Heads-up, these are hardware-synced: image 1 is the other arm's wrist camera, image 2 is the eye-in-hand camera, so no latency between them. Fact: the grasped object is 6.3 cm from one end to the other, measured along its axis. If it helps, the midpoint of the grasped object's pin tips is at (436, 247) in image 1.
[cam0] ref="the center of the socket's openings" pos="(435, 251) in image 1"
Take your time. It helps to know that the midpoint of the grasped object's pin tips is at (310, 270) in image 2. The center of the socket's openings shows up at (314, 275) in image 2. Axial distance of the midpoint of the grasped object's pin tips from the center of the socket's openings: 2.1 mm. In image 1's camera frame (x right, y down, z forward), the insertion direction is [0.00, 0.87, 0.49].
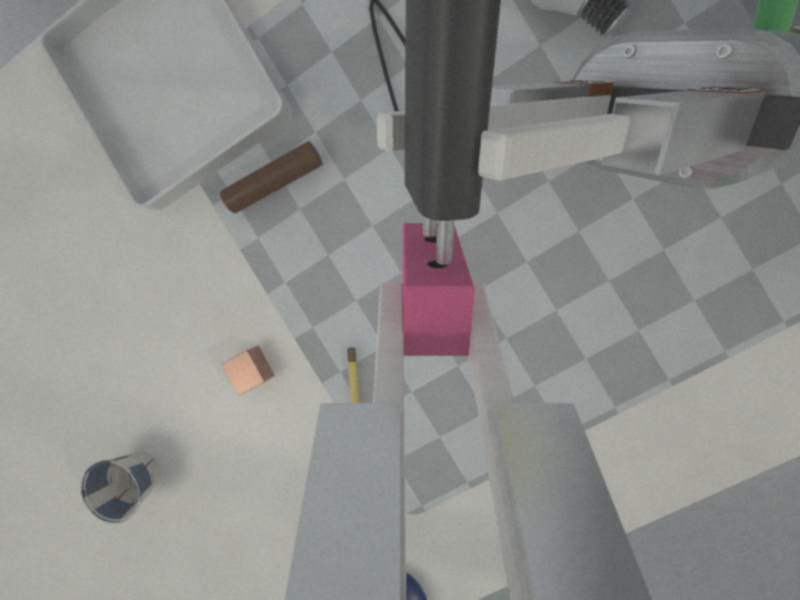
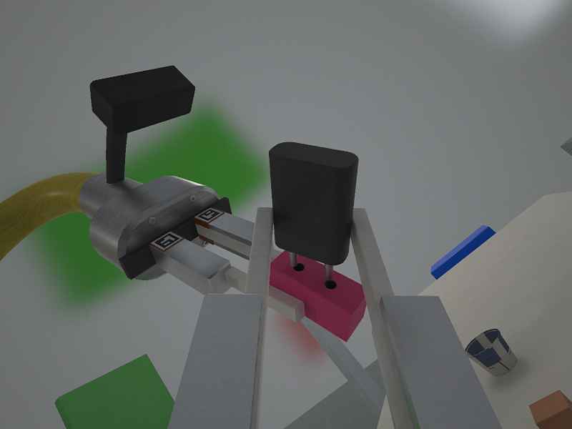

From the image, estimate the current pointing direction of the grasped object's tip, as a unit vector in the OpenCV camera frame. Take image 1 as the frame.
[0.00, 0.85, 0.53]
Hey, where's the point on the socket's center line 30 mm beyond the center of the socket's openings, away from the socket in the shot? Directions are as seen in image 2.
(318, 228)
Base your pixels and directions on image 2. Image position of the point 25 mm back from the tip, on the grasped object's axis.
(311, 231)
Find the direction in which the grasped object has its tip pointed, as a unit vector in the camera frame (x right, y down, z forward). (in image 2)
[0.03, 0.82, 0.57]
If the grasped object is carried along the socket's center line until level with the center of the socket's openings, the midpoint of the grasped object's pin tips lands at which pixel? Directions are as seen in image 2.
(310, 273)
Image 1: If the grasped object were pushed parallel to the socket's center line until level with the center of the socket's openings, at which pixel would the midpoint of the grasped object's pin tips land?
(435, 254)
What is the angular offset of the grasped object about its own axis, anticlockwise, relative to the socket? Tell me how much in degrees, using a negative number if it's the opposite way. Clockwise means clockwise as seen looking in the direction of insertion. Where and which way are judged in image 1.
9
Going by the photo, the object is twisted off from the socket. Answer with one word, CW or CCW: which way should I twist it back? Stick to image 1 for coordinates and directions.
CW
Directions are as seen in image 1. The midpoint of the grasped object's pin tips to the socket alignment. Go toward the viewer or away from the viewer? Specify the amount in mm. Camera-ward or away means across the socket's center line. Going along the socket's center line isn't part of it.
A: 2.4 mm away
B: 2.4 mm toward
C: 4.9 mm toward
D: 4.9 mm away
A
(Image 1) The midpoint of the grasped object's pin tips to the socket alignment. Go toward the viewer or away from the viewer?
Away
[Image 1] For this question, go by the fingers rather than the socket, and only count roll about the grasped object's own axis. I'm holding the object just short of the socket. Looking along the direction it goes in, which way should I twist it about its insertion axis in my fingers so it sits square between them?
Counterclockwise
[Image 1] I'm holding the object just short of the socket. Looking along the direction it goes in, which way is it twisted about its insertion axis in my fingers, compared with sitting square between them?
Clockwise
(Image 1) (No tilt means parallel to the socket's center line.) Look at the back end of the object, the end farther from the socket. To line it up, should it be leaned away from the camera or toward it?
Away
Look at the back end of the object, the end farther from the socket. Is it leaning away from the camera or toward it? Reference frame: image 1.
Toward it
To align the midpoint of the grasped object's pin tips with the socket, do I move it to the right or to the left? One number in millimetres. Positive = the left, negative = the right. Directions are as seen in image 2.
-2.1
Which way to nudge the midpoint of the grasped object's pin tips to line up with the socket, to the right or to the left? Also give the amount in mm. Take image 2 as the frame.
2.1 mm right
